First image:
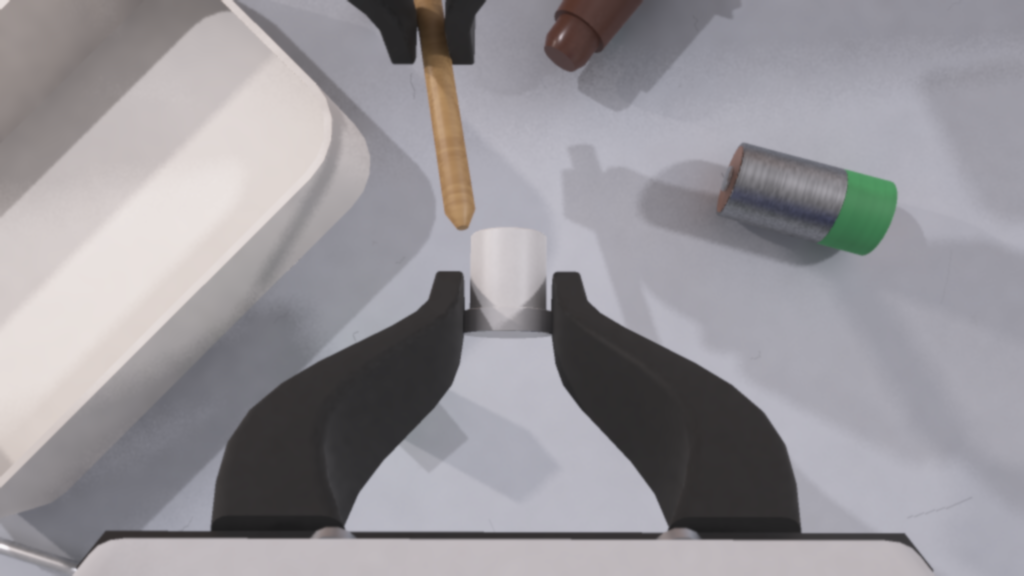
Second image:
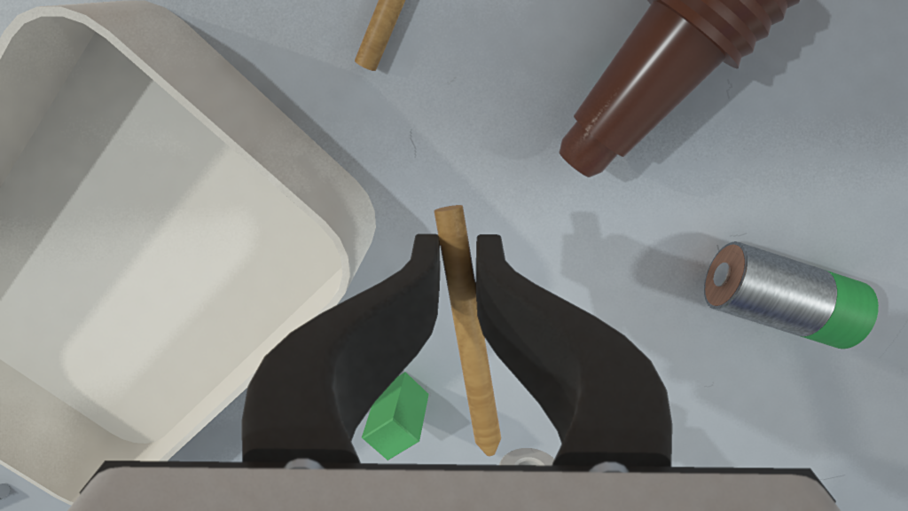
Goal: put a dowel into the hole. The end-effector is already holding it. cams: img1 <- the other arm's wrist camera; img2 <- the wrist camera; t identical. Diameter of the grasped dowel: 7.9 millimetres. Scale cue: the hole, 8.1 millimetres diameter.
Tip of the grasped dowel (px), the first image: (462, 227)
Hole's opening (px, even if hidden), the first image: (508, 236)
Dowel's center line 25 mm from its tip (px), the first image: (449, 141)
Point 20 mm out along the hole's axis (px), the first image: (509, 157)
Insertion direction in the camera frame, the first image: [-0.01, 0.99, -0.16]
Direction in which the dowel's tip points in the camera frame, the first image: [0.16, 0.94, -0.31]
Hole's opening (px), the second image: (530, 469)
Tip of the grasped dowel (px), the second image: (490, 453)
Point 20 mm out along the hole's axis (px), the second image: (534, 413)
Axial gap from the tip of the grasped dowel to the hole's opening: 3 mm
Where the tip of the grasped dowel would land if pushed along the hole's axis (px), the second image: (490, 460)
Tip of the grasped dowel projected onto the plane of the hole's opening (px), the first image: (462, 238)
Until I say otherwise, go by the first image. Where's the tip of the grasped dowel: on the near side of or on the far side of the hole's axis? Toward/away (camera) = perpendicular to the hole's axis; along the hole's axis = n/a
Far side
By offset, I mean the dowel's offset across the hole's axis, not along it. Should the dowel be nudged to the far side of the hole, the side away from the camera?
No
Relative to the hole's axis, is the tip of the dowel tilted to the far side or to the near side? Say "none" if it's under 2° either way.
Near side
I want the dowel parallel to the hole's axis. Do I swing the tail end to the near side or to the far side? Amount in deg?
10° to the near side
